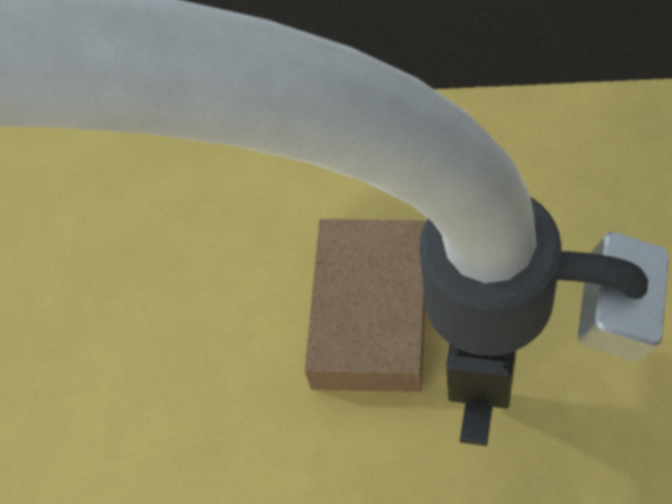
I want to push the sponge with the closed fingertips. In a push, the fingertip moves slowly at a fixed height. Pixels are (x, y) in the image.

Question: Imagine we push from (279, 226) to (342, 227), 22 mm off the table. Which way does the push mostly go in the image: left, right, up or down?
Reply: right

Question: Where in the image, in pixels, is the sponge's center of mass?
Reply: (369, 303)

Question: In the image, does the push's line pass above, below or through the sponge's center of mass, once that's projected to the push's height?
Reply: Above it

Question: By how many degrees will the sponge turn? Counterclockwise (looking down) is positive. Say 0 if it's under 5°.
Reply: -11
